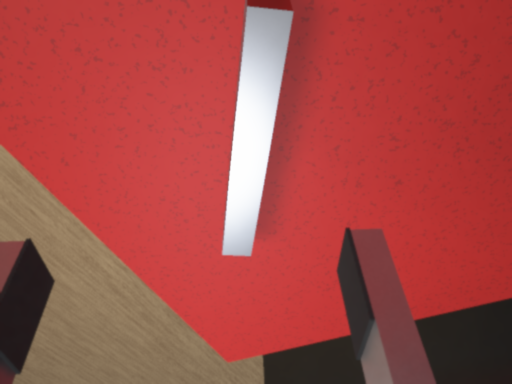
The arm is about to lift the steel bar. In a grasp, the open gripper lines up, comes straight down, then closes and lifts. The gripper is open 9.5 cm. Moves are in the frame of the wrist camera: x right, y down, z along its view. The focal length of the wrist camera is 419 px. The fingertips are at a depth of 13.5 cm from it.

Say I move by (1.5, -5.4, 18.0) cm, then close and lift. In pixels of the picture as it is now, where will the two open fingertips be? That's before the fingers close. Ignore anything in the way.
(185, 149) and (311, 145)

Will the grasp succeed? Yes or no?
Yes

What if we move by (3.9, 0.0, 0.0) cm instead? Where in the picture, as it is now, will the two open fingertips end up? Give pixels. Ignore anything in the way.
(167, 260) and (461, 249)

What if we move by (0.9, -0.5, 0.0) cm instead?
(73, 245) and (369, 234)

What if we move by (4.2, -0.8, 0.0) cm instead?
(176, 235) and (470, 225)

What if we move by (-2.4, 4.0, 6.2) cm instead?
(59, 325) and (262, 317)

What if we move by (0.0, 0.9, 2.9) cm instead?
(81, 270) and (325, 261)

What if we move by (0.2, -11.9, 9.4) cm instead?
(135, 12) and (309, 8)

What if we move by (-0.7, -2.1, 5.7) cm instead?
(92, 192) and (300, 186)
